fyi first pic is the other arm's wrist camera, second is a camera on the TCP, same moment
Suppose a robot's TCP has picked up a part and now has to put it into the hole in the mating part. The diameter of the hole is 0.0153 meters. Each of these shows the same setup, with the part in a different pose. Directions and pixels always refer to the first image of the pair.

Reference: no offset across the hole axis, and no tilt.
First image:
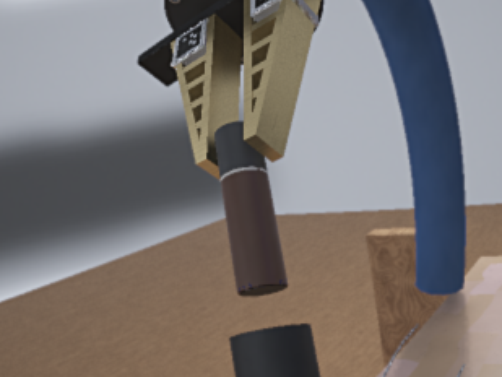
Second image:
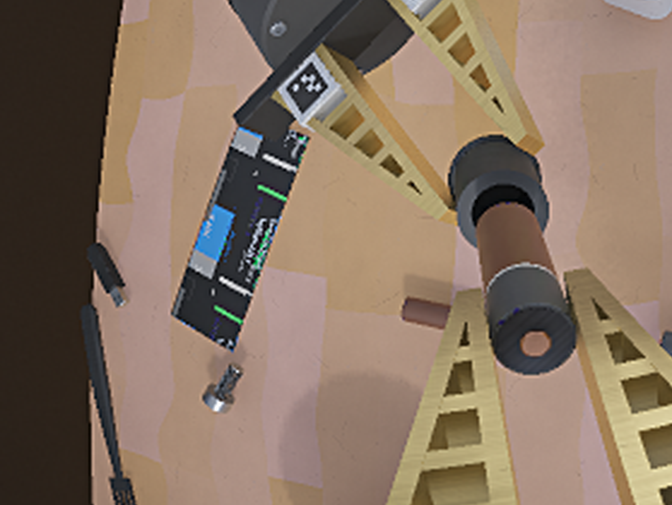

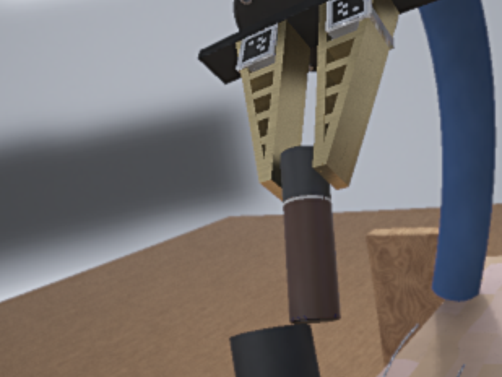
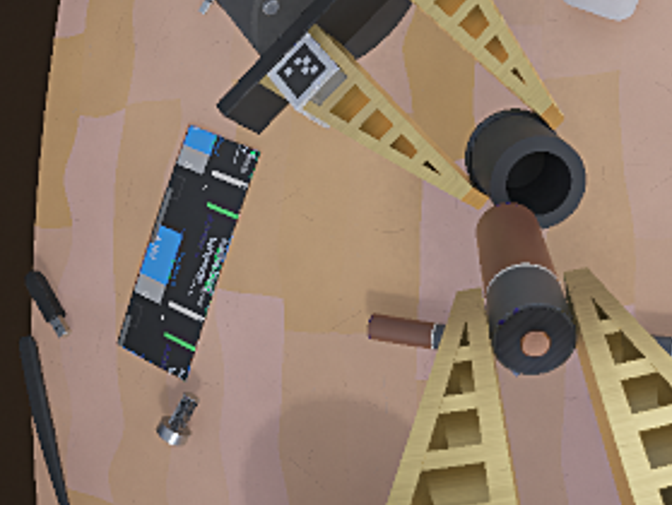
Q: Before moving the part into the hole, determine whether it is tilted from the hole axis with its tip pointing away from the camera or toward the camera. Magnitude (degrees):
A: Away, 2°

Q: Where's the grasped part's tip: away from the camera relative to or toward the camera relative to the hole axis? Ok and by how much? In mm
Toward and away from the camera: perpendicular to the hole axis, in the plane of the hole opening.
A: Away, 3 mm

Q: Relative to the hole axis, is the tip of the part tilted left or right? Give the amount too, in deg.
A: Left, 7°

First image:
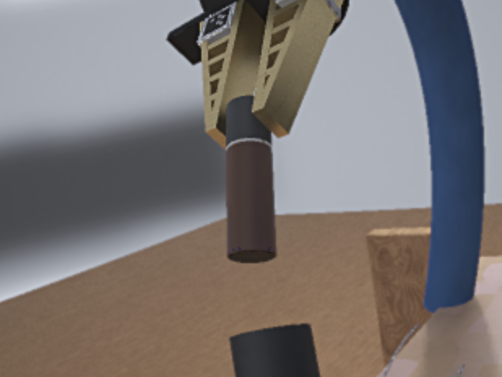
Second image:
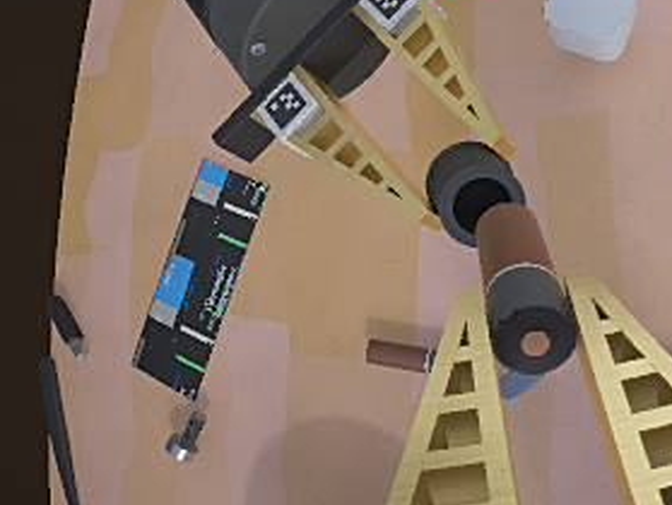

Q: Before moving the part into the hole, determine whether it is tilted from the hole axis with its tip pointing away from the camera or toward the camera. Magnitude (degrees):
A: Toward, 1°

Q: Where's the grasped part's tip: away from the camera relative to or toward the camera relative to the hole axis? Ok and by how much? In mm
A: Away, 2 mm

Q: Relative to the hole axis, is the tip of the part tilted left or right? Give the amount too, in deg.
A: Left, 7°

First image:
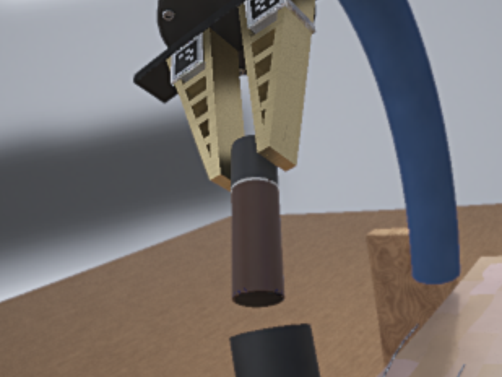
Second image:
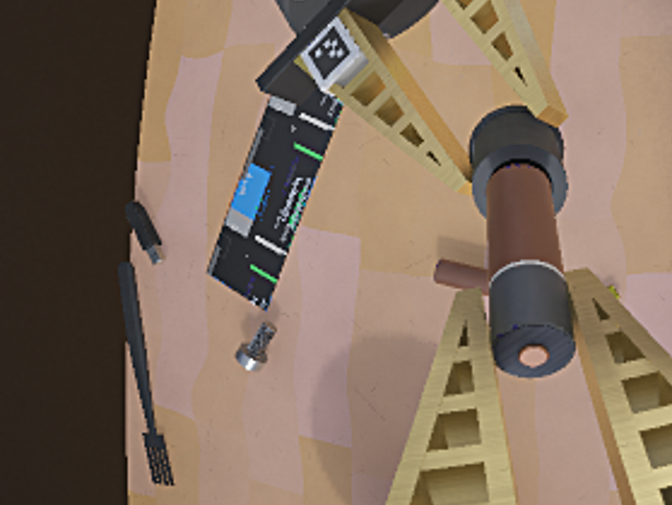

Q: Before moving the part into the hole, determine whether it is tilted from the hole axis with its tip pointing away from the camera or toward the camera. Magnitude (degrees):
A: Toward, 9°

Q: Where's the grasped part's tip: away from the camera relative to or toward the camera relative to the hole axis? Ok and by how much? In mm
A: Toward, 3 mm

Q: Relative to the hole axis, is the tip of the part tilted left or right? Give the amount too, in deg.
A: Left, 7°

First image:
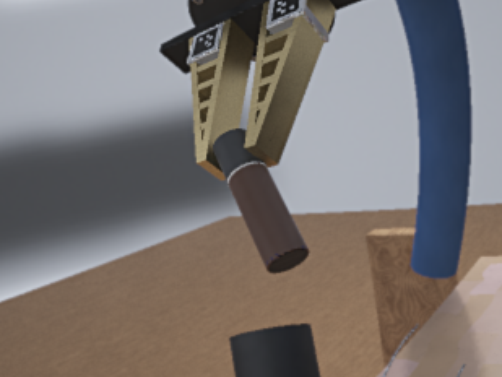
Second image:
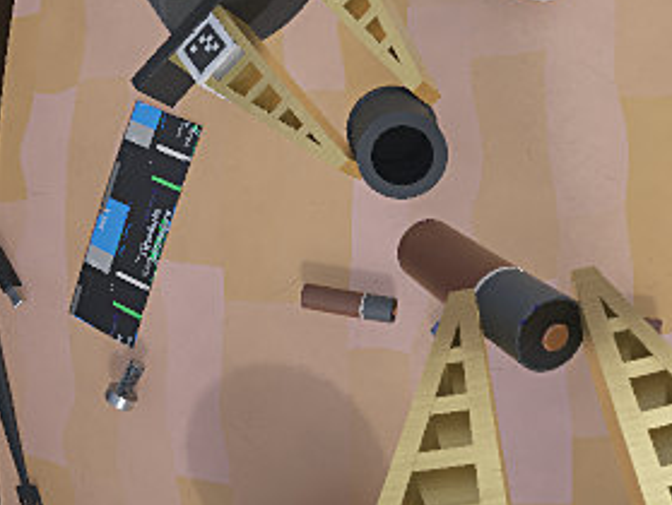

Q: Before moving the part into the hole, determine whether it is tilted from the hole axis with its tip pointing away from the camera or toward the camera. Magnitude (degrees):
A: Toward, 10°

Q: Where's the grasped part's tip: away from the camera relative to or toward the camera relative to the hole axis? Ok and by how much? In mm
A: Away, 13 mm

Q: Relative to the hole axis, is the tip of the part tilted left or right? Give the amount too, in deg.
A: Right, 14°
